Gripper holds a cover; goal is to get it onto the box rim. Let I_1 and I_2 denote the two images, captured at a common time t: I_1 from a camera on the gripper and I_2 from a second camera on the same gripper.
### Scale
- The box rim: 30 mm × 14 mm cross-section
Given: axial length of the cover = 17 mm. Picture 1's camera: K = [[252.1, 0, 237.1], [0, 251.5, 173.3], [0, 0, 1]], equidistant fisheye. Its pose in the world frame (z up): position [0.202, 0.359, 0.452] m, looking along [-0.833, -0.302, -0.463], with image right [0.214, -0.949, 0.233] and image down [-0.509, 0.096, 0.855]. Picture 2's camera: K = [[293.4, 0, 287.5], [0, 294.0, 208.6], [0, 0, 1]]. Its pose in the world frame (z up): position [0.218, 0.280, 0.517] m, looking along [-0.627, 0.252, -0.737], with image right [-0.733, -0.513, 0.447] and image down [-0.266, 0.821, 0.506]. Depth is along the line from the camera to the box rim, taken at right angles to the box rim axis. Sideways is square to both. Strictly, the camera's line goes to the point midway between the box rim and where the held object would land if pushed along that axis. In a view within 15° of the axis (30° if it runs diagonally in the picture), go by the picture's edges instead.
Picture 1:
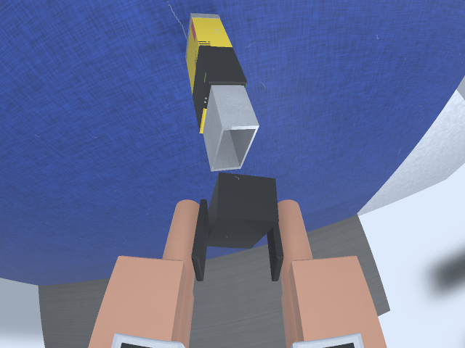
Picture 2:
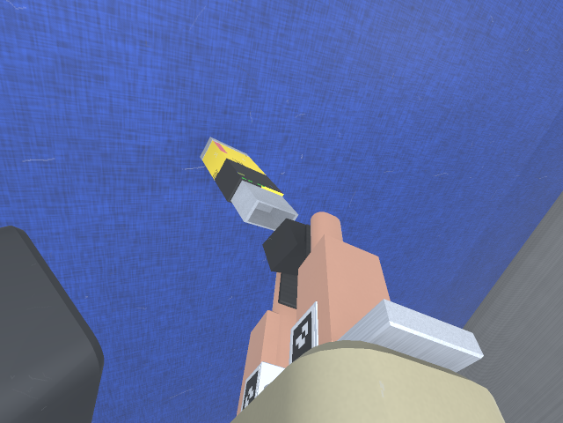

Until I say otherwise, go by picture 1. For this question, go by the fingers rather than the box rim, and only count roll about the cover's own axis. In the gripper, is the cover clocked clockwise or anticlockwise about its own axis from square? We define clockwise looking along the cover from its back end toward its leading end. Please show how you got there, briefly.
Across its leading end, its midline runs from (212, 194) to (260, 199)
Square in the fingers, that would run from (212, 197) to (261, 197)
So it's rolled about 12° clockwise
Final answer: clockwise
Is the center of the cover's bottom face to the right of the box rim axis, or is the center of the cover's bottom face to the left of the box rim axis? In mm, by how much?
3.3 mm left
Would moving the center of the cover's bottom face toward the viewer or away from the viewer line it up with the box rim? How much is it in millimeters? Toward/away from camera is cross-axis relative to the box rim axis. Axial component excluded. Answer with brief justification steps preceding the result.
Picture 1: leading end at (236, 197), box rim at (232, 150)
Picture 2: leading end at (299, 238), box rim at (272, 218)
Let g be the gap along the axis, d the offset away from picture 1's camera, and s the offset to the right in picture 1
s ≈ -3.3 mm
In picture 1 it looks 18.7 mm out along the axis: 0.84 g + 0.54 d + 0.01 s = 18.7
In picture 2 it looks 4.8 mm across the axis (right is positive): 0.72 d + 0.69 s = 4.8
Solving: g = 16.0 mm, d = 9.8 mm
Final answer: 9.8 mm toward
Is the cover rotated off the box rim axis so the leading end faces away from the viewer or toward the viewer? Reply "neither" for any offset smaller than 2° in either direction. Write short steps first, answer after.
If it were straight, the cover would be seen about 68° from end-on
It's seen about 64° from end-on
Its back end leans 68 - 64 = 4° toward the viewer, so its leading end points away from the viewer
Final answer: away
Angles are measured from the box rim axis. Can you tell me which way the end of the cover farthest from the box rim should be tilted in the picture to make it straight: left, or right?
Right
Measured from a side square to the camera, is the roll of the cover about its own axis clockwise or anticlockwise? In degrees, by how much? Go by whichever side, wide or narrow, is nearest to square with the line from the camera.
12° clockwise
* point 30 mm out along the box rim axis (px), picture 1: (252, 220)
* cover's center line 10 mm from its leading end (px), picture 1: (236, 220)
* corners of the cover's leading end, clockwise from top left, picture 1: (218, 171), (275, 177), (249, 215), (207, 211)
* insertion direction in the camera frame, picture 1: [-0.23, -0.86, 0.46]
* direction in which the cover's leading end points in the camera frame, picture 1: [0.00, -0.85, 0.52]
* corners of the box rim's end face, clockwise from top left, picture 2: (257, 199), (298, 214), (286, 234), (243, 221)
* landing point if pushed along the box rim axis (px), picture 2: (286, 222)
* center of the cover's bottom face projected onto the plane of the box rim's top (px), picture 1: (228, 164)
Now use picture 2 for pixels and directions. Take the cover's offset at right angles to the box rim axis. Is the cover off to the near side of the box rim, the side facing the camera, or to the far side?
far
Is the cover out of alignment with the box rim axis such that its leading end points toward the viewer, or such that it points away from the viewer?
toward
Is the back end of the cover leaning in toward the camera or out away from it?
away
